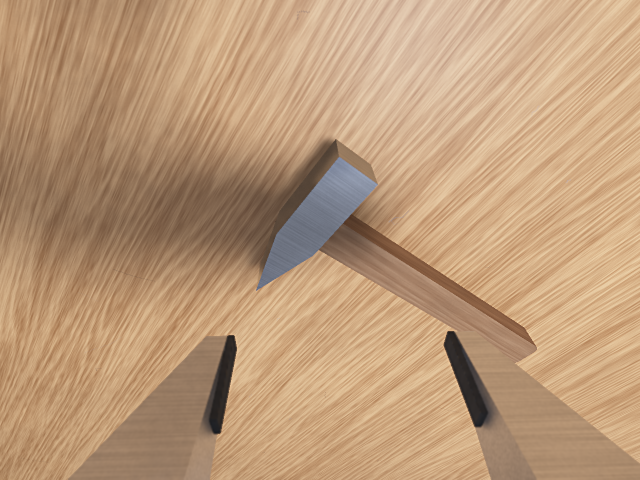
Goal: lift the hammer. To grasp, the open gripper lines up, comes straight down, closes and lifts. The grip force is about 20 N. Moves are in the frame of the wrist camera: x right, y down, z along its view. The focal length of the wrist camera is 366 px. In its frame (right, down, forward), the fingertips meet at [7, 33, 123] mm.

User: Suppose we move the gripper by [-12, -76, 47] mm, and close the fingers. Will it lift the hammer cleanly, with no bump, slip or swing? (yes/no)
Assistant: no
